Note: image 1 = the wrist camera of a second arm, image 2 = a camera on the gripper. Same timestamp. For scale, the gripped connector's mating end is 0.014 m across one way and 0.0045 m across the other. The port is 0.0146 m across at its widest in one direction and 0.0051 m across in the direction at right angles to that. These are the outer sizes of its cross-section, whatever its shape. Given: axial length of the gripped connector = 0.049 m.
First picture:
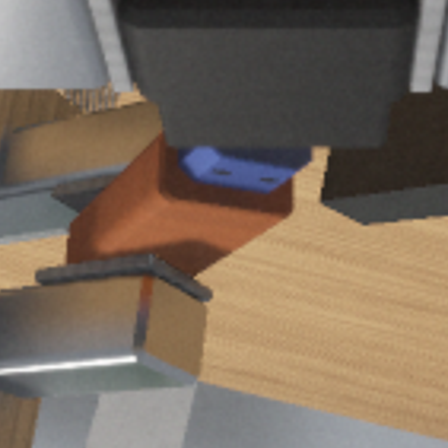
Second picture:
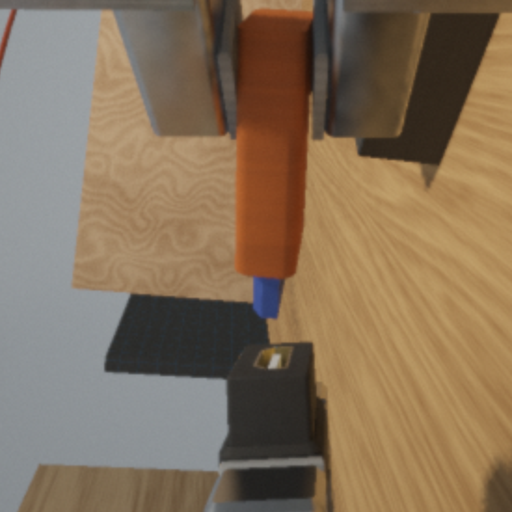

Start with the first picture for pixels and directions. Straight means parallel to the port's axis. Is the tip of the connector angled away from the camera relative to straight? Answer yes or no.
no
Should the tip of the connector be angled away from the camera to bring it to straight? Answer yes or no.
yes
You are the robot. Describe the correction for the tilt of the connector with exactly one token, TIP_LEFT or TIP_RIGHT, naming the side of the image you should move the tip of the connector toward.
TIP_LEFT
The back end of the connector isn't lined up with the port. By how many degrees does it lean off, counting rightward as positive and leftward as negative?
-27.1°
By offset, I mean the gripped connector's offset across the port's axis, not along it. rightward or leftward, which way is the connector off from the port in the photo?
leftward
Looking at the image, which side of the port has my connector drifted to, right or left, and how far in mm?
Left, 2 mm
